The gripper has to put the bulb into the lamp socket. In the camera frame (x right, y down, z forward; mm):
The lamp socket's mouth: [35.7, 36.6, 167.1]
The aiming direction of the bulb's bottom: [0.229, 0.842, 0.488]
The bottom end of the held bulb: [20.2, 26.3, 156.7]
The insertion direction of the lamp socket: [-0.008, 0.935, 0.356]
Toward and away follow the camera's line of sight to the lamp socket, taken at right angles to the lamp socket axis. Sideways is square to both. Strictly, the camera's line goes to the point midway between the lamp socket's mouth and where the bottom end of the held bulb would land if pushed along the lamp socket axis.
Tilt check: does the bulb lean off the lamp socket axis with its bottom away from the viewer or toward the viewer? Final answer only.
away
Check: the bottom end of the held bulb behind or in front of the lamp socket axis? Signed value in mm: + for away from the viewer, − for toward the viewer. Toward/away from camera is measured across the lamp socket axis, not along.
-9.1
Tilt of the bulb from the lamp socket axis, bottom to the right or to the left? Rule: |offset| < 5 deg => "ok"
right
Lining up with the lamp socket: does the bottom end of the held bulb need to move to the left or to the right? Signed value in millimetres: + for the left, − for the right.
-14.1
